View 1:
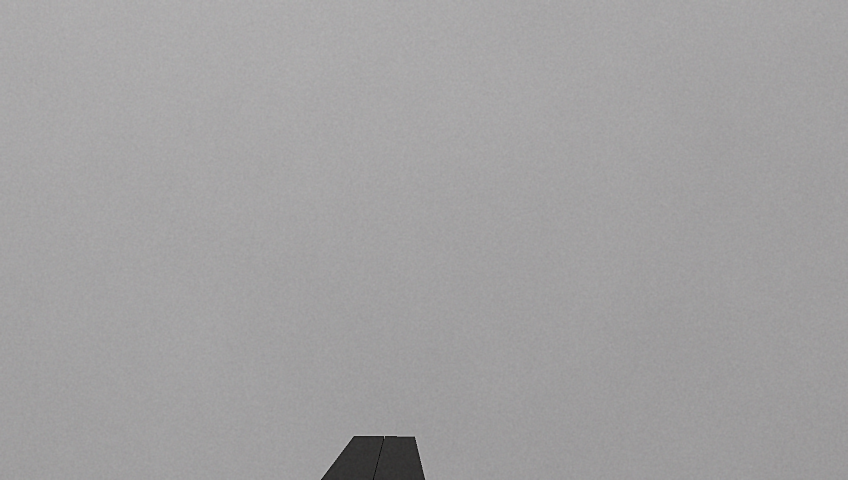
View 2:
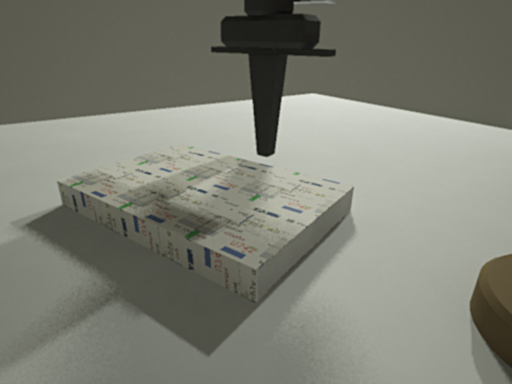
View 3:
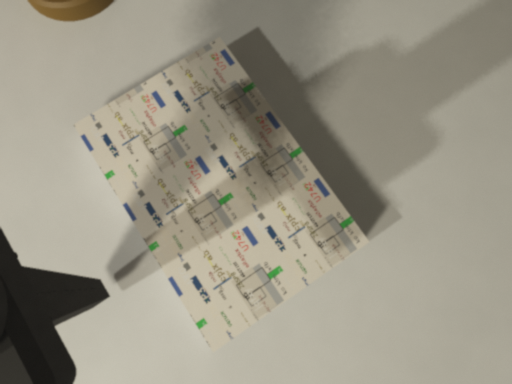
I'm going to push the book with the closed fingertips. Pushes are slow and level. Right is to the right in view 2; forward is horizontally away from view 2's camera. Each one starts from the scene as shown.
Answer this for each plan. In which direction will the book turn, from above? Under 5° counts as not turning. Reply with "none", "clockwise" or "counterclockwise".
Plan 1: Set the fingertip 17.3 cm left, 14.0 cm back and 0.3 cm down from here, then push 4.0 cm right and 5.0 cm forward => clockwise
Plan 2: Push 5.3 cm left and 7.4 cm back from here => counterclockwise
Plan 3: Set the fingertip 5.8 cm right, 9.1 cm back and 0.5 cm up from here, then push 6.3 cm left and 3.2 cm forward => none
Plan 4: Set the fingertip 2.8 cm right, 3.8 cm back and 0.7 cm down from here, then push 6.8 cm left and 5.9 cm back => none
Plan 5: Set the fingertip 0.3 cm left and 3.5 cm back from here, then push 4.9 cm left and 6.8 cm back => none
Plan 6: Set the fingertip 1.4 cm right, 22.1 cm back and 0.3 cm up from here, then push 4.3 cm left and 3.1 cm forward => clockwise
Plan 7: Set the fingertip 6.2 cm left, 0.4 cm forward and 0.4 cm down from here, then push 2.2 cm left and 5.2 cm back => counterclockwise
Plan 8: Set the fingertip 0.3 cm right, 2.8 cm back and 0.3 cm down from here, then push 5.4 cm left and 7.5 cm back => none
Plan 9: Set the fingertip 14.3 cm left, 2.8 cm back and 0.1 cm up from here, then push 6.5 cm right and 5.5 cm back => none
